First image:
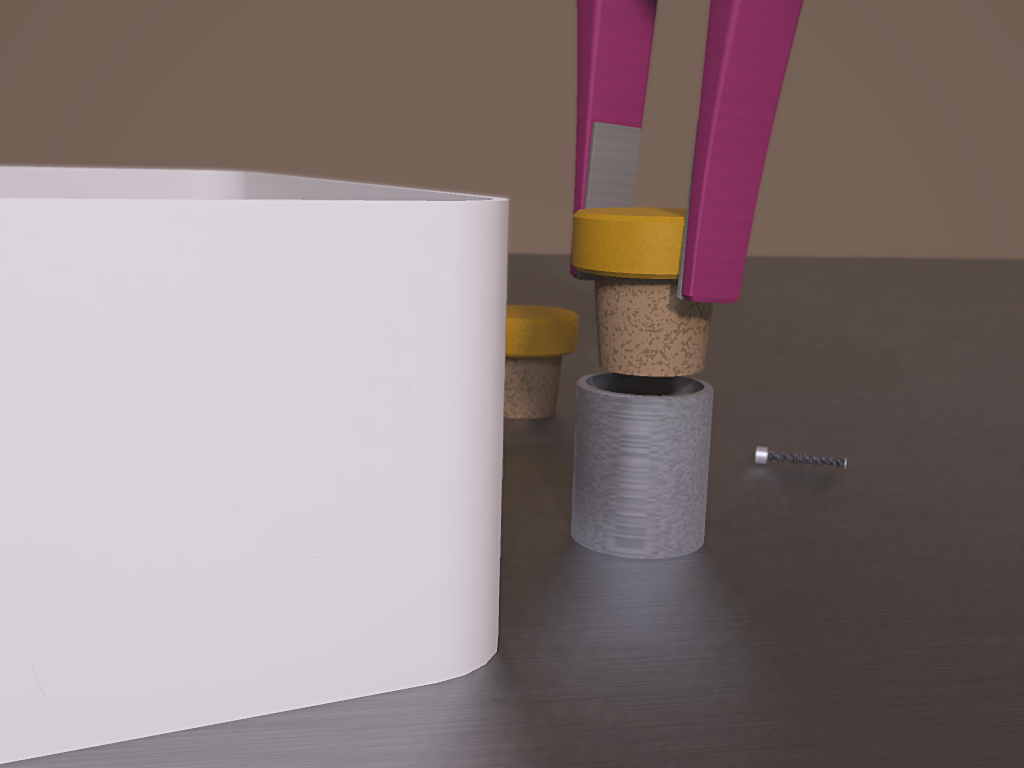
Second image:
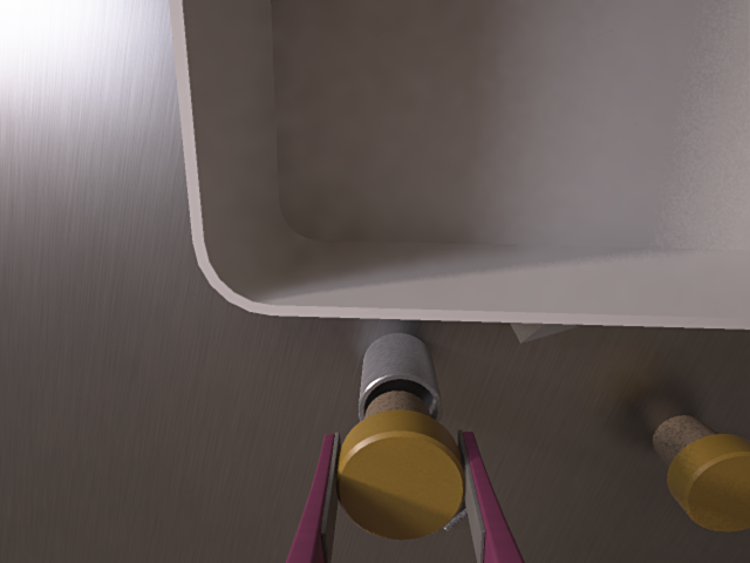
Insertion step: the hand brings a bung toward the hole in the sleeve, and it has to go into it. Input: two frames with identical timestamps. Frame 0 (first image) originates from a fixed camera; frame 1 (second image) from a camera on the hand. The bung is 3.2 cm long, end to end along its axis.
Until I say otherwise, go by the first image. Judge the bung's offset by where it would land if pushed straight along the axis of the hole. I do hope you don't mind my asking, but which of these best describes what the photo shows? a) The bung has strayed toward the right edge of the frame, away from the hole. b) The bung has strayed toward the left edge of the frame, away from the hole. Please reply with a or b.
a
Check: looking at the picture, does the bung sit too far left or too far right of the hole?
Too far right
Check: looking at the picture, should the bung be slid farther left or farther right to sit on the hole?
Farther left
